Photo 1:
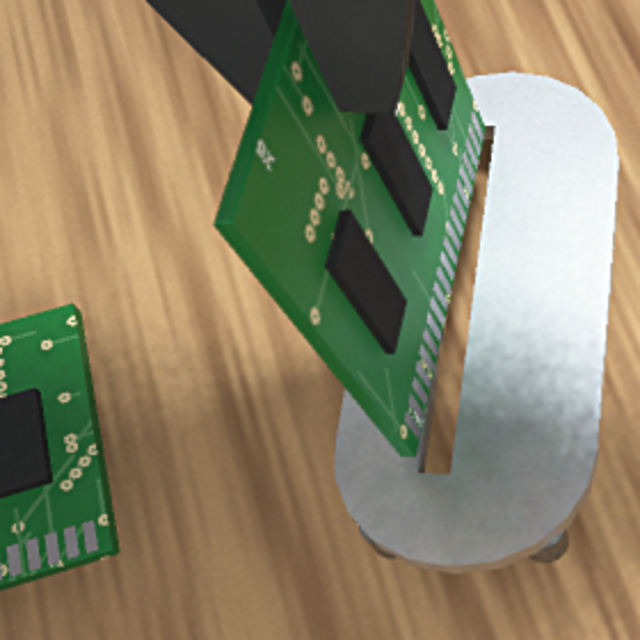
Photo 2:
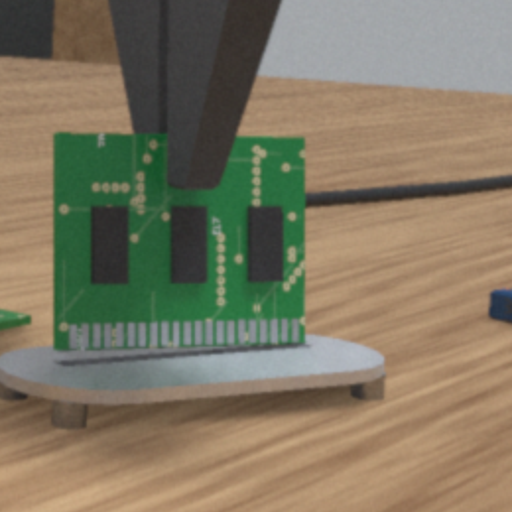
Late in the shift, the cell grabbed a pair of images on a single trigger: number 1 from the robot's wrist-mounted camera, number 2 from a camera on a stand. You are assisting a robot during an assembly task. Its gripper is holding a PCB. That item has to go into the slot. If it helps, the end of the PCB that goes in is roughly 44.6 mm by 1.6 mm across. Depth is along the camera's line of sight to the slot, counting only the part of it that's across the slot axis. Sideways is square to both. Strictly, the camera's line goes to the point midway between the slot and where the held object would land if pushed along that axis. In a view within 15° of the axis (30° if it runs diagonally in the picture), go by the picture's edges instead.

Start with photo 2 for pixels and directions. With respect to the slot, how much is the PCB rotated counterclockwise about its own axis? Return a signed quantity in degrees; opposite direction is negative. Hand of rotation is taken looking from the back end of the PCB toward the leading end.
-2.8
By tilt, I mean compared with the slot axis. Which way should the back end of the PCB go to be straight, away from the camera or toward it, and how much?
Toward the camera, 7.5 degrees.
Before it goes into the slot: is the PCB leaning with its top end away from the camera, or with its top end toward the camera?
away
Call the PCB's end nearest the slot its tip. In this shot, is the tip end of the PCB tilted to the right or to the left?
It's tilted to the right.
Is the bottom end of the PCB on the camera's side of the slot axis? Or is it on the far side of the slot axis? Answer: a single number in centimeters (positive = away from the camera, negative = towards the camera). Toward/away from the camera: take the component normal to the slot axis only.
0.1
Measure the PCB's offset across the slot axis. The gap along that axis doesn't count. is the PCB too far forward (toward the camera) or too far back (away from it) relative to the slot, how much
too far back, 1 mm
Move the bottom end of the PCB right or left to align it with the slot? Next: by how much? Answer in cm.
right, 0.1 cm
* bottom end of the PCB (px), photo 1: [447, 281]
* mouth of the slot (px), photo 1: [459, 287]
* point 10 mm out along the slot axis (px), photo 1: [437, 223]
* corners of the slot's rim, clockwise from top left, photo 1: [467, 125], [495, 125], [450, 474], [418, 473]
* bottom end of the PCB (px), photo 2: [182, 347]
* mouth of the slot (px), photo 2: [186, 353]
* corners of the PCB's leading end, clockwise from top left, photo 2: [55, 350], [297, 342], [304, 343], [60, 351]
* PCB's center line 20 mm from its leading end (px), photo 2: [182, 218]
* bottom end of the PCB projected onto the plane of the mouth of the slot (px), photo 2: [182, 352]
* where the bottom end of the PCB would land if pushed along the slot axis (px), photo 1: [449, 286]
